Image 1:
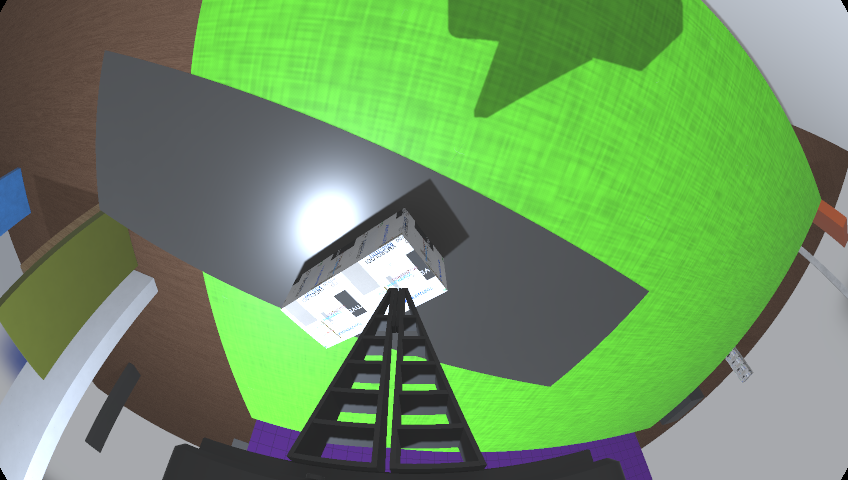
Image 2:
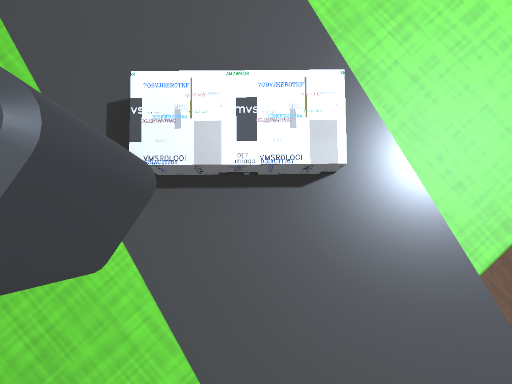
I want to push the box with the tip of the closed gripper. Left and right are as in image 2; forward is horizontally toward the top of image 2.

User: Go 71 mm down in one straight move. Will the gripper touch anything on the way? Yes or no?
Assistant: No
